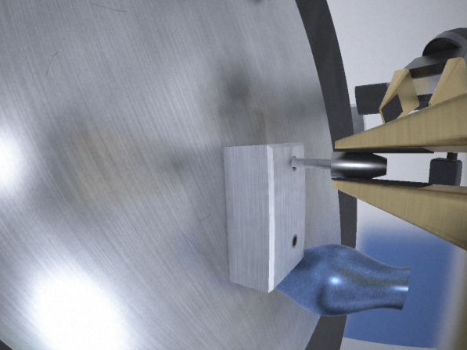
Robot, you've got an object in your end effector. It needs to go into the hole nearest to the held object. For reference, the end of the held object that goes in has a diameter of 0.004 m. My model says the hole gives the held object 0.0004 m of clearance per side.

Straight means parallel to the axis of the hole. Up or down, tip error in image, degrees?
Up 3.1°
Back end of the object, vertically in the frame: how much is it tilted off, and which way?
3.1°, down
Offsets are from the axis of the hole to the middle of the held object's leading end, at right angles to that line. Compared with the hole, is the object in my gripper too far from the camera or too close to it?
It's too close to the camera.
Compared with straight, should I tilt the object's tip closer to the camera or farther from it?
Farther from the camera.
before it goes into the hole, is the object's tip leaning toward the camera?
yes
